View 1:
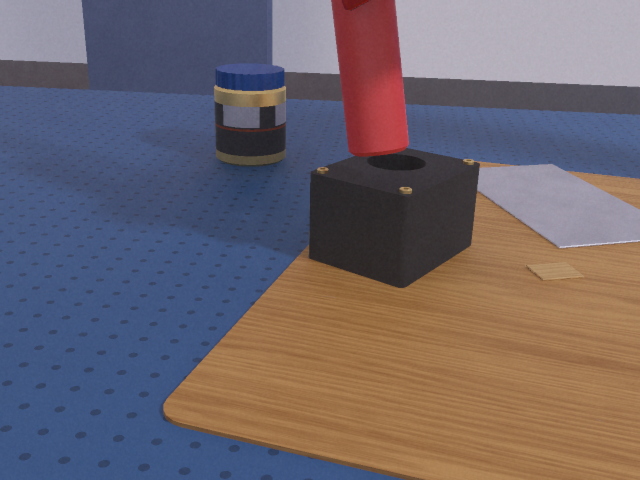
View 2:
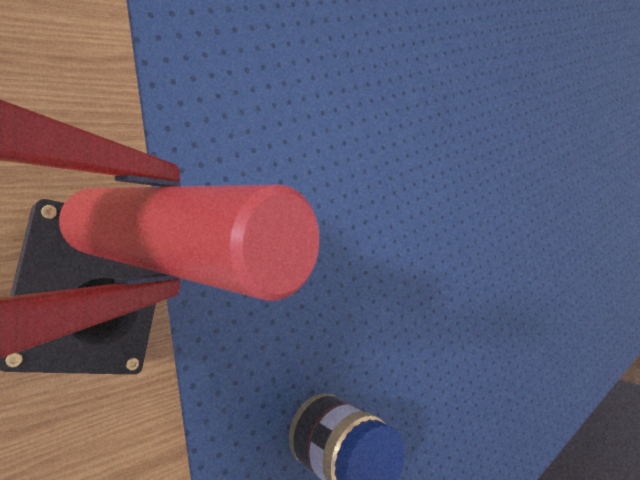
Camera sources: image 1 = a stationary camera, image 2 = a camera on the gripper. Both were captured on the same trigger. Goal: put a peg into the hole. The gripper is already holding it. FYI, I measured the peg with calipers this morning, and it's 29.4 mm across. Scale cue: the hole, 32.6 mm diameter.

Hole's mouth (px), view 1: (396, 162)
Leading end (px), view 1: (379, 151)
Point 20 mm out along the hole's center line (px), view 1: (398, 126)
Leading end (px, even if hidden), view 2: (94, 220)
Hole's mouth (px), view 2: (102, 311)
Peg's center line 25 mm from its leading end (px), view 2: (117, 223)
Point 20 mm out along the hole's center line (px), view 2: (110, 318)
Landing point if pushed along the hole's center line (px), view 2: (88, 221)
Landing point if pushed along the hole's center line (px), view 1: (377, 184)
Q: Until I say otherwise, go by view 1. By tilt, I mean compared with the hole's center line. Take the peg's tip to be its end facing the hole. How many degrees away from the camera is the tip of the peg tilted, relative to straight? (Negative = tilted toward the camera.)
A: -7°
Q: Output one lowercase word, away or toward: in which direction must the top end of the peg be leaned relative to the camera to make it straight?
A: toward
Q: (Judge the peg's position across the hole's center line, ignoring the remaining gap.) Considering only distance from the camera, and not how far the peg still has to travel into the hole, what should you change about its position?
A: Move it farther from the camera
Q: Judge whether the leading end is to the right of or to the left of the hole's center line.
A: Left
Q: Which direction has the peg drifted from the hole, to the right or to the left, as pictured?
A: It has drifted to the left.
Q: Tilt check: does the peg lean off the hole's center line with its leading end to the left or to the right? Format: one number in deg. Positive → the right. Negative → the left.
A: +9
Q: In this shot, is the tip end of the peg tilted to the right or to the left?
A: It's tilted to the right.
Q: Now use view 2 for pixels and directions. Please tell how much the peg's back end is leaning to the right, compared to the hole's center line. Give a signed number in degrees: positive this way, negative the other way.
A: +11
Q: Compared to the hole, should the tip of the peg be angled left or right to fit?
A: Right.
